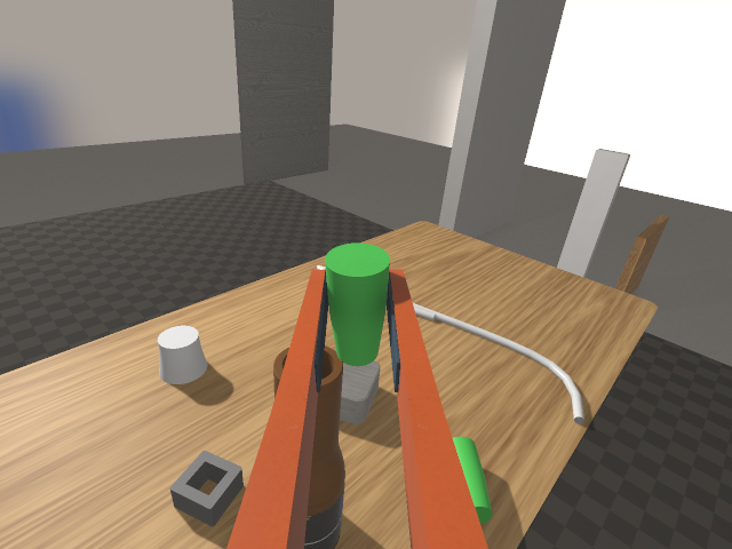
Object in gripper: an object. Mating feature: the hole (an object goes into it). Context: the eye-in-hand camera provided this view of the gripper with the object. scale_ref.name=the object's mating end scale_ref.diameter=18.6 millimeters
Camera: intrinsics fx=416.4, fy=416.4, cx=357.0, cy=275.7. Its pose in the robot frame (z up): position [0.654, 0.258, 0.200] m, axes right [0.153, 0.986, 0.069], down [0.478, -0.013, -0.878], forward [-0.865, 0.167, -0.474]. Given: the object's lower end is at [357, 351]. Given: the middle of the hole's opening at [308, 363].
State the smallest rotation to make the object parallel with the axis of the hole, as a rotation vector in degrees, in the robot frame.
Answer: [-5, -5, 0]
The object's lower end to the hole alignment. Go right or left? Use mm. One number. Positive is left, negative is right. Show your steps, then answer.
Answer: Leading end at [357, 351], hole at [308, 363]
Gap along the axis ≈ 7.1 mm
Pushed straight in, it lands at [356, 366]
Its miss has a component of 47.6 px right
Scale that way ≈ 2.79 px/mm
Offset = 47.6 / 2.79 = 17.1 mm
Final answer: +17.1
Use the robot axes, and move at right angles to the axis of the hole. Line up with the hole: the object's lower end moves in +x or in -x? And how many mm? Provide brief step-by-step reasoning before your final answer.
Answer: Move right ≈ -17.1 mm, along [0.13, 0.99, 0.00]
Move away from the camera ≈ 0.6 mm, along [-0.99, 0.13, 0.00]
x: -17.1 × 0.13 + 0.6 × -0.99 = -2.8 mm
Final answer: -x, 2.8 mm
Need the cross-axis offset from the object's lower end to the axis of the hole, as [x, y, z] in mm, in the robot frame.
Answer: [-2.9, -16.8, 0.0]
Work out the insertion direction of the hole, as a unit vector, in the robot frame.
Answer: [0.00, 0.00, -1.00]
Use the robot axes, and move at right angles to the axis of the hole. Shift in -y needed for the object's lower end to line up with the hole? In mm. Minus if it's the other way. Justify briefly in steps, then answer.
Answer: Move right ≈ -17.1 mm, along [0.13, 0.99, 0.00]
Move away from the camera ≈ 0.6 mm, along [-0.99, 0.13, 0.00]
y: -17.1 × 0.99 + 0.6 × 0.13 = -16.9 mm
Final answer: +16.9
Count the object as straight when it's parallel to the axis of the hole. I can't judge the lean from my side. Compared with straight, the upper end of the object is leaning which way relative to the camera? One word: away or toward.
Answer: toward
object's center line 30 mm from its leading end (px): [357, 280]
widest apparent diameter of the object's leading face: 41 px
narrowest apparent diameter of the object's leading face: 29 px
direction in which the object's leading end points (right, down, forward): [0.00, 0.83, 0.55]
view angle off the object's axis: 46°
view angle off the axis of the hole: 50°
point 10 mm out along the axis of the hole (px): [309, 341]
